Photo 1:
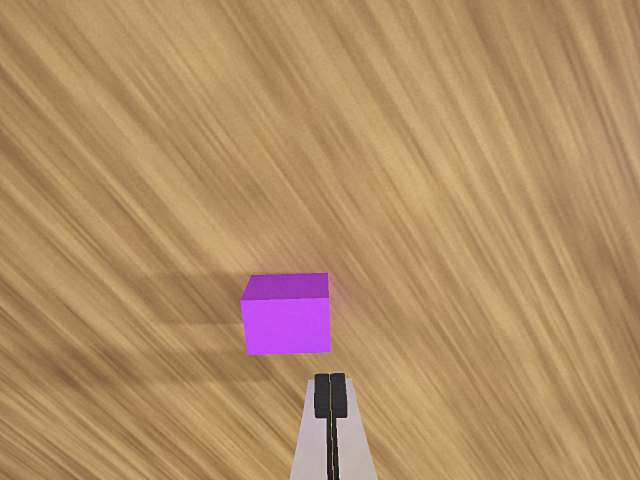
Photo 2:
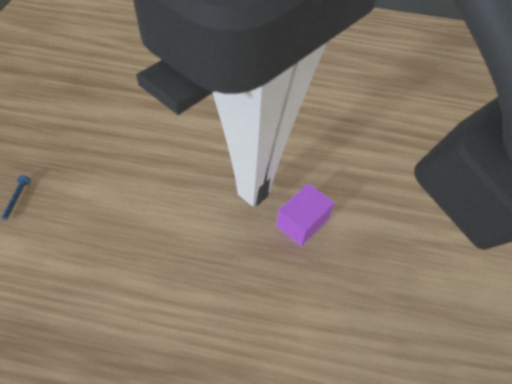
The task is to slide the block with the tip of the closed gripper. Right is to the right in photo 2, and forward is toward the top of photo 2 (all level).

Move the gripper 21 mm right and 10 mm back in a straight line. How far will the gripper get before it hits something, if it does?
About 15 mm
